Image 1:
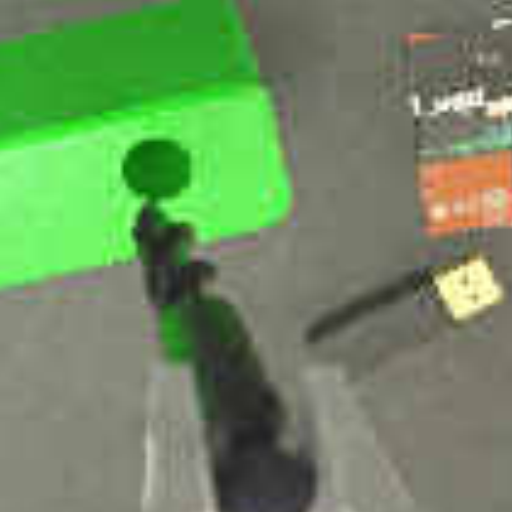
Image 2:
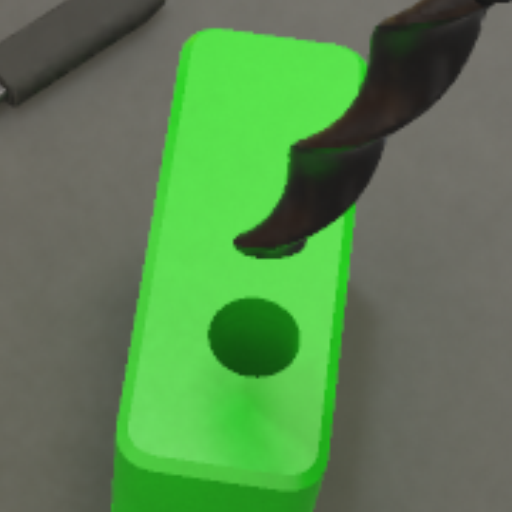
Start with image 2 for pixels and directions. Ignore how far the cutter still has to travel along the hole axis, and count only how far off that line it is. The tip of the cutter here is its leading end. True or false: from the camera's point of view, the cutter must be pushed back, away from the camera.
False
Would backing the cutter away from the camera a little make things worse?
Yes
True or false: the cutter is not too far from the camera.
False
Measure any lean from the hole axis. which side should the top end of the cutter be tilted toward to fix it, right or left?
left
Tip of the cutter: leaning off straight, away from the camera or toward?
Away
